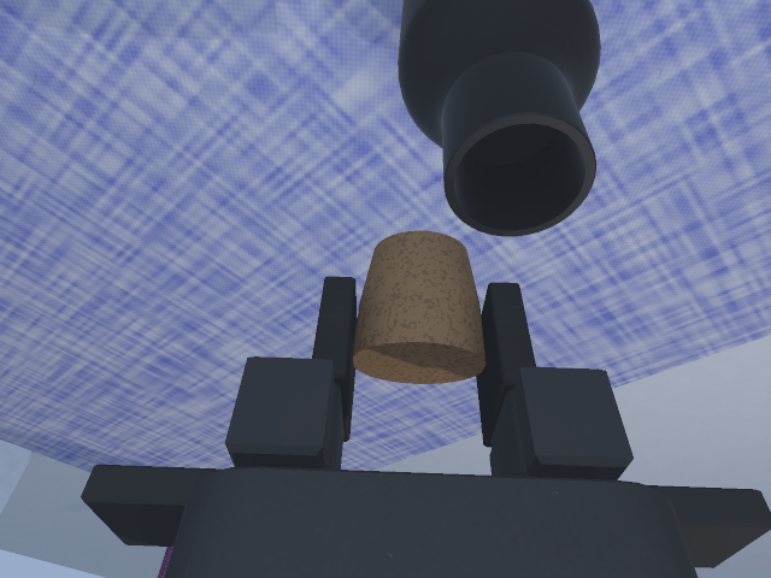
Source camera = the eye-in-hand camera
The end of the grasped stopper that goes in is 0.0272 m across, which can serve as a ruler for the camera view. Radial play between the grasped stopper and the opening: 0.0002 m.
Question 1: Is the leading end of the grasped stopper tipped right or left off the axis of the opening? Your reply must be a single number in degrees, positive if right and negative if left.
3
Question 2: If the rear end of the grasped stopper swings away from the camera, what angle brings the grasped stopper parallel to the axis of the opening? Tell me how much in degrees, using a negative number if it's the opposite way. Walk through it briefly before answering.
Leading end at (420, 255)
20 mm back along its center line: (418, 334)
If it were straight, that would be at (419, 320)
The difference has a component of 17.2 px away from the camera
At about 2.95 px/mm, that's 17.2 / 2.95 = 5.8 mm
Its rear end leans asin(5.8 / 20) = 17° that way, so its leading end points towards the camera
Final answer: -17
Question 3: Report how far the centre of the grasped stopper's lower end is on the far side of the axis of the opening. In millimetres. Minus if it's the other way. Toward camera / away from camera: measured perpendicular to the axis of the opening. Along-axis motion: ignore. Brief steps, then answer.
Leading end at (420, 255), opening at (518, 181)
Gap along the axis ≈ 4.3 mm
Pushed straight in, it lands at (420, 243)
Its miss has a component of 51.8 px away from the camera
Scale that way ≈ 3.41 px/mm
Offset = 51.8 / 3.41 = 15.2 mm
Final answer: 15.2
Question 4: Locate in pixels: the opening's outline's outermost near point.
(519, 124)
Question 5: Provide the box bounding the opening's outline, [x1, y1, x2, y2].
[454, 123, 585, 230]
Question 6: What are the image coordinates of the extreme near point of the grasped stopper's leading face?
(413, 230)
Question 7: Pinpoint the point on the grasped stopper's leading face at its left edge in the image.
(374, 258)
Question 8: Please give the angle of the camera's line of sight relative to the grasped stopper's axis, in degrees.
60
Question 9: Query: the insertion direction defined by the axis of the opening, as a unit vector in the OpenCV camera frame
[0.06, -0.73, 0.68]
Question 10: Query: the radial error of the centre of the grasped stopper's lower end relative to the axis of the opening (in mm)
27.7
